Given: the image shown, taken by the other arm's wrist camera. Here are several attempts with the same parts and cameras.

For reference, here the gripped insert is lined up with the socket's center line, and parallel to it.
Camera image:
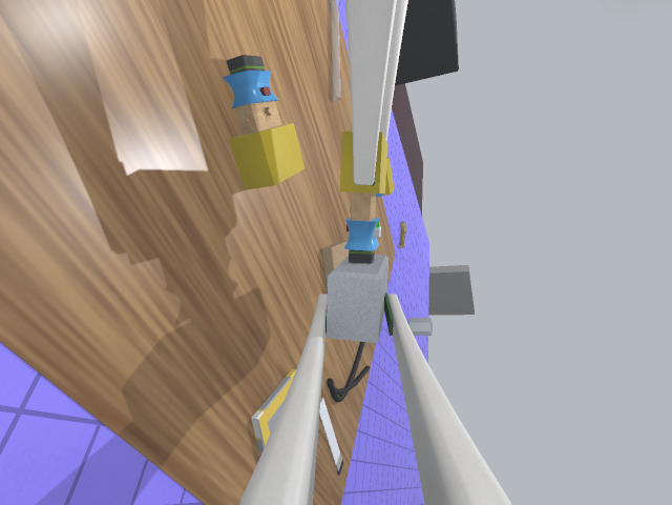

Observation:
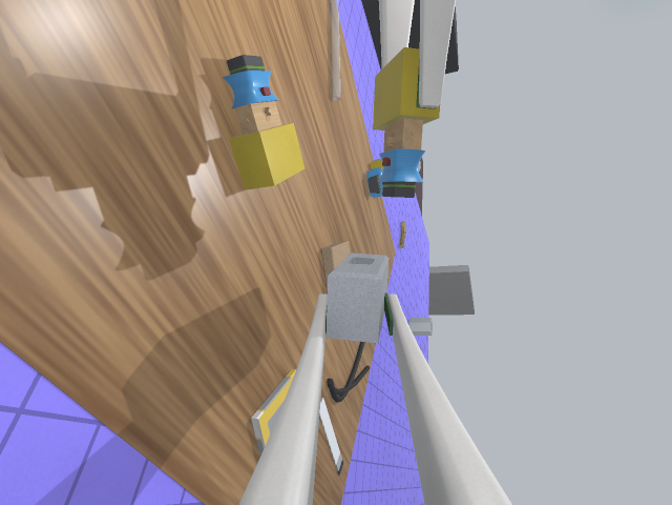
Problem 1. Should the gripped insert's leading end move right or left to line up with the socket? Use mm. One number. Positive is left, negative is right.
14.3

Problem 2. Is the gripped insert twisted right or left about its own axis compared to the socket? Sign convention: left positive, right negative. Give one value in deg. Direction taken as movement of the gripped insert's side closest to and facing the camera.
-23

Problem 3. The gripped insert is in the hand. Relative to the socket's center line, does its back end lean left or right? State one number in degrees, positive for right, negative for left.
0

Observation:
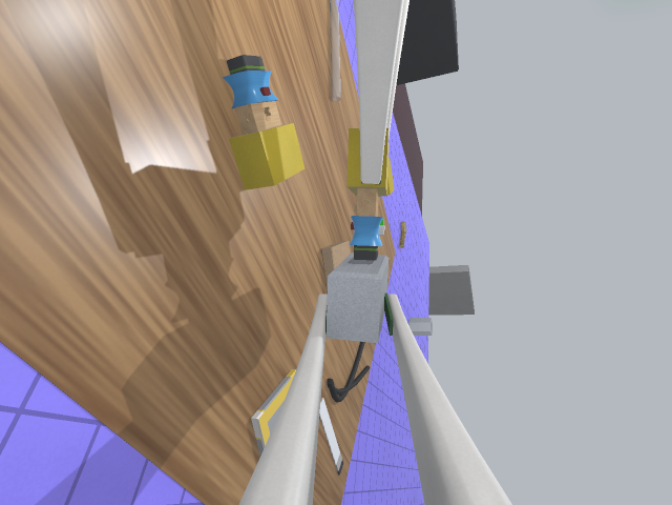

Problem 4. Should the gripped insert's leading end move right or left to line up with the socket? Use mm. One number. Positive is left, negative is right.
1.8

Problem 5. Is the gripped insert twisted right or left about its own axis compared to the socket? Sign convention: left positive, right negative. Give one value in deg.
-2

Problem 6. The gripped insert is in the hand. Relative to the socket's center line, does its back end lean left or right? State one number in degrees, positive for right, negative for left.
0

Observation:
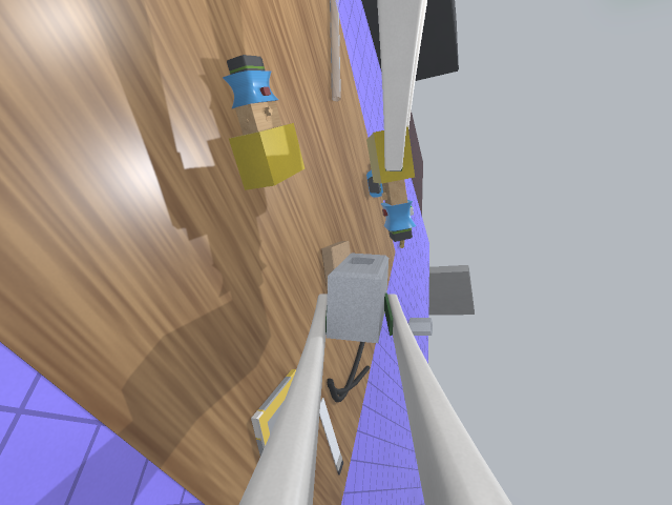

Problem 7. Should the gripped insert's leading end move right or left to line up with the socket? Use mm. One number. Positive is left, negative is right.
17.9

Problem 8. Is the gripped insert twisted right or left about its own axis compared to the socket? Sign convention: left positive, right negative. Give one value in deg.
-12

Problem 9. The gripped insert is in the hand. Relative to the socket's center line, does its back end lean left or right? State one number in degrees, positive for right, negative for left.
-12

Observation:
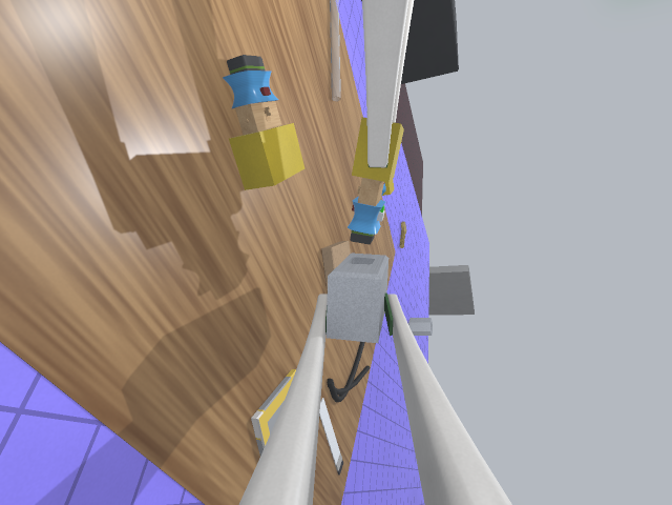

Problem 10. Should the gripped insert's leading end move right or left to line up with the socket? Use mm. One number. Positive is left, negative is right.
-0.2

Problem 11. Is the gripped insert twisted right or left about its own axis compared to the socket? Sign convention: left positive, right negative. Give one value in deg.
0

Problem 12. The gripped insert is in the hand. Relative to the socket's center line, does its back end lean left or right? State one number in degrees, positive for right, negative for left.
8

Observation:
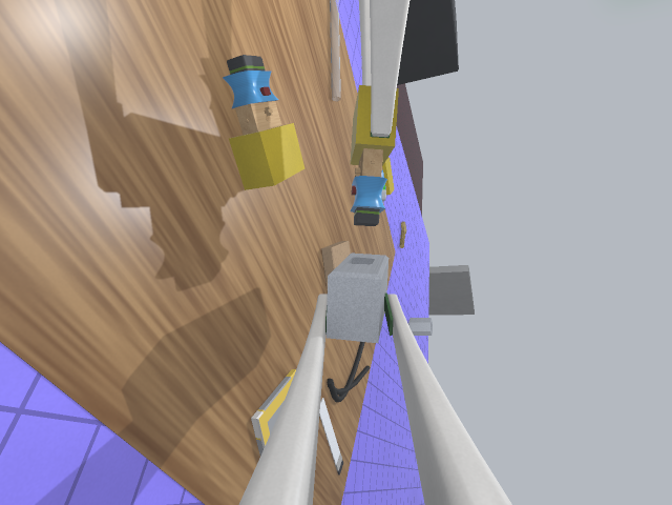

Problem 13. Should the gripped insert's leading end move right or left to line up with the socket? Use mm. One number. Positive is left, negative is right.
1.1

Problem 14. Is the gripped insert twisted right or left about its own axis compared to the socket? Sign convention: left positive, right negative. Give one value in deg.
-12

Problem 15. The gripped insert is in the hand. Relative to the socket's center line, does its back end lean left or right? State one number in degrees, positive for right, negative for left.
1

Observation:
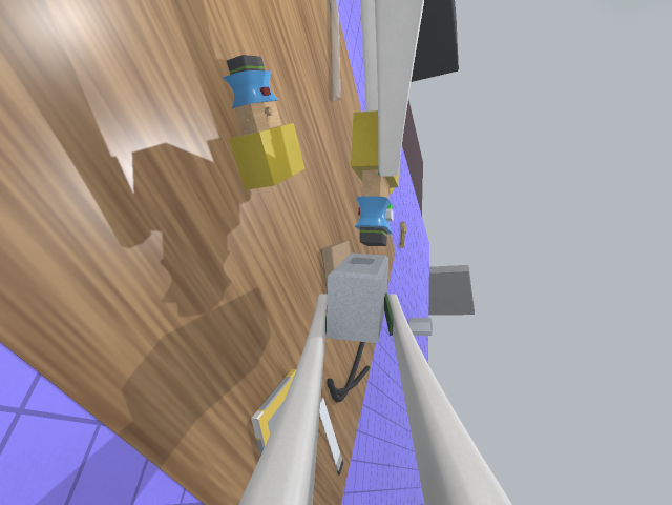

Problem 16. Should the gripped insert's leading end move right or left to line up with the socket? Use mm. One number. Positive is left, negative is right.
4.9

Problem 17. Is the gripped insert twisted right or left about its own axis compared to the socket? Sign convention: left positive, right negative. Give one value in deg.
6

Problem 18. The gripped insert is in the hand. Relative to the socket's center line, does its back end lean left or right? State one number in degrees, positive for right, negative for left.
0
